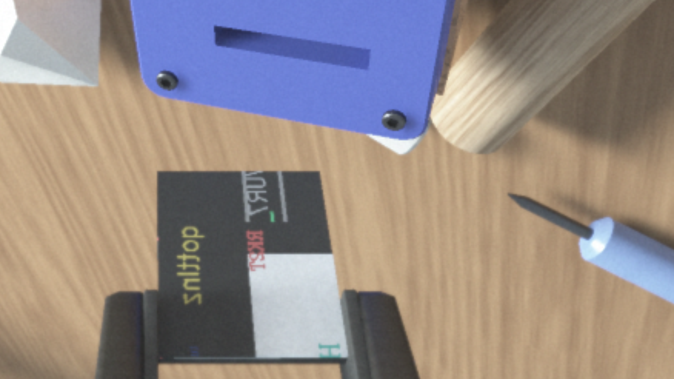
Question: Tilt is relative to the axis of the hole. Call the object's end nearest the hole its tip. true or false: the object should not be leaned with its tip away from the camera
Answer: true

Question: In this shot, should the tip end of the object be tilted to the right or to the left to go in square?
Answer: It should be tilted to the right.

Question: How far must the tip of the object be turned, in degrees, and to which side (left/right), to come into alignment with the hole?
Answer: 19.5 degrees, right

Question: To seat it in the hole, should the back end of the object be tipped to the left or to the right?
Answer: left

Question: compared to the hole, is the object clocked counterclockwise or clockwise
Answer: clockwise
